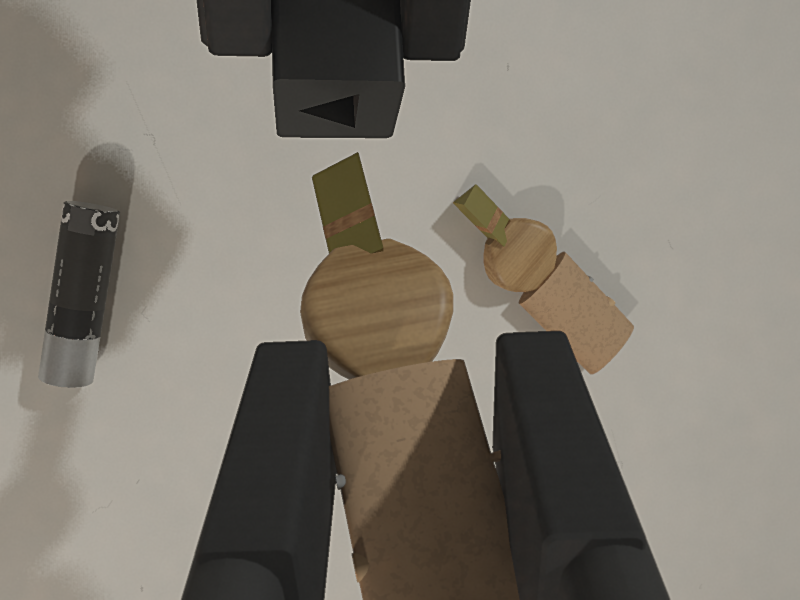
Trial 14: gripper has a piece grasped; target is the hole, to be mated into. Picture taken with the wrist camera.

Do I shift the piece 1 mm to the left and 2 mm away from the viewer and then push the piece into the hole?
No. That move goes the wrong way. Tilt the piece's tail end 10° to the left and 10° away from the viewer, pivoting on its tip. Twist it 3° clockwise, as seen from its tail end. Shift the piece 1 mm to the left and 2 mm toward the viewer. Then push it straight in.
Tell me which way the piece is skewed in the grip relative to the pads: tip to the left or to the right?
left
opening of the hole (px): (337,111)
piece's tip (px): (342,170)
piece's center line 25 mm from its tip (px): (372,291)
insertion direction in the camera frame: [-0.06, -0.97, 0.24]
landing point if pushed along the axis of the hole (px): (340,117)
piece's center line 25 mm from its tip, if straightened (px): (348,302)
